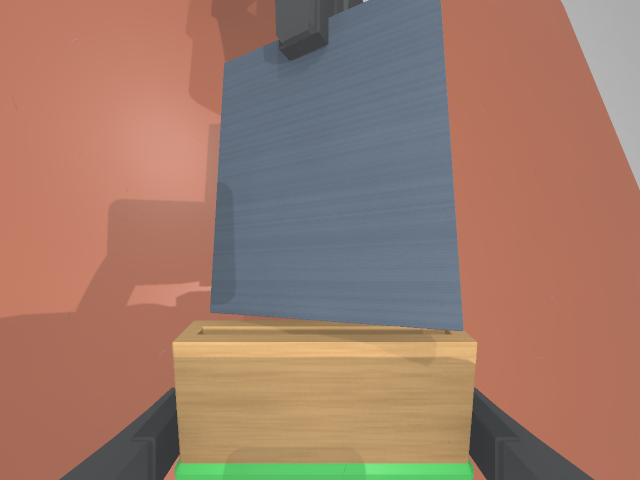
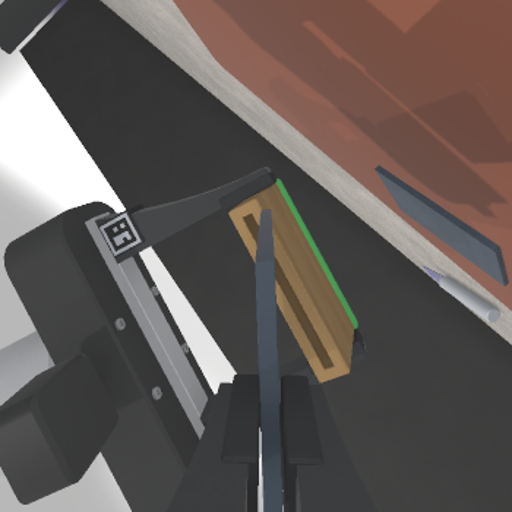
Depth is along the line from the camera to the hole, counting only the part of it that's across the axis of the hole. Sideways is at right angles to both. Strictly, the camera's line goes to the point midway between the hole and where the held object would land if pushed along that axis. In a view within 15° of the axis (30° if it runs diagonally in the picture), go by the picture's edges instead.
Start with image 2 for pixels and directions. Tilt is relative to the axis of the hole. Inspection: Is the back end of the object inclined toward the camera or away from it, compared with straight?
The back end is inclined 13° toward the camera.

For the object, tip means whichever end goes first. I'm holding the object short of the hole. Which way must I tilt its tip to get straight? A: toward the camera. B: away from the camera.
A

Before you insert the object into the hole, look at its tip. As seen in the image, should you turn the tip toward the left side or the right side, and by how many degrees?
The right side, 10 degrees

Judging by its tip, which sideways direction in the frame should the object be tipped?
Right

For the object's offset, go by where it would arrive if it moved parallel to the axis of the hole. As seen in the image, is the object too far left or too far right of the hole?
Too far left

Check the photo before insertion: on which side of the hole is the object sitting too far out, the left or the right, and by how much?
The left, 5.6 mm

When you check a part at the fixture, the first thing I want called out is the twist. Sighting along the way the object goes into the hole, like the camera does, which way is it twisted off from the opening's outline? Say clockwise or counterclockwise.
clockwise

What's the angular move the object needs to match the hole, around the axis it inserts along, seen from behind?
27 degrees counterclockwise

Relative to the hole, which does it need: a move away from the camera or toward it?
toward

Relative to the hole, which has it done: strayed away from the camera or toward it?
away

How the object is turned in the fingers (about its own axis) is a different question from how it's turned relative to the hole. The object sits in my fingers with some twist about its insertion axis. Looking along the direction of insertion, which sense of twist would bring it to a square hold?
Clockwise
